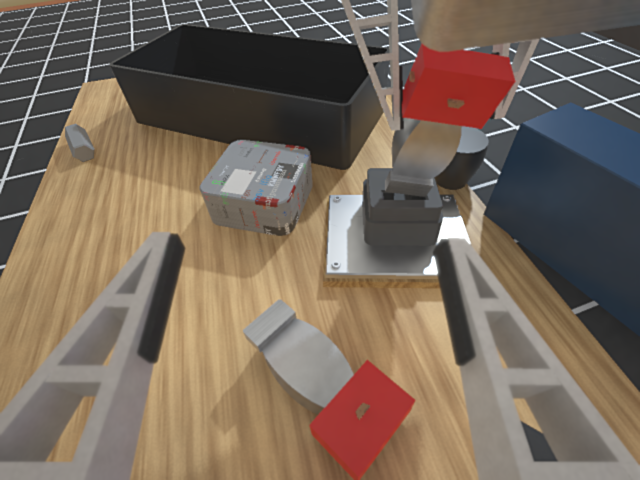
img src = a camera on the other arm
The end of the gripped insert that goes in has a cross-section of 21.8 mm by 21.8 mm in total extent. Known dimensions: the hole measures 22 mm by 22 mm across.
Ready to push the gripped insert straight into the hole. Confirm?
Not yet. Swing the gripped insert's back end 14° left and 16° away from the camera, pivoting on its leading end. Then slide it straight in.

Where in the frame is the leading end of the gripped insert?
(403, 178)

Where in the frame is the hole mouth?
(402, 186)

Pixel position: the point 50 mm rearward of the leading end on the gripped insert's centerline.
(444, 104)

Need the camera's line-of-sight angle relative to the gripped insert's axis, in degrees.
42°

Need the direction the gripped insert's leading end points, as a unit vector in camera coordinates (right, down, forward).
[-0.13, 0.45, 0.88]

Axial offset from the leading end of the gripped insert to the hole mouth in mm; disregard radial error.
5.2 mm

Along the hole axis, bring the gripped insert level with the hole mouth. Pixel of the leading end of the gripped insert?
(402, 186)
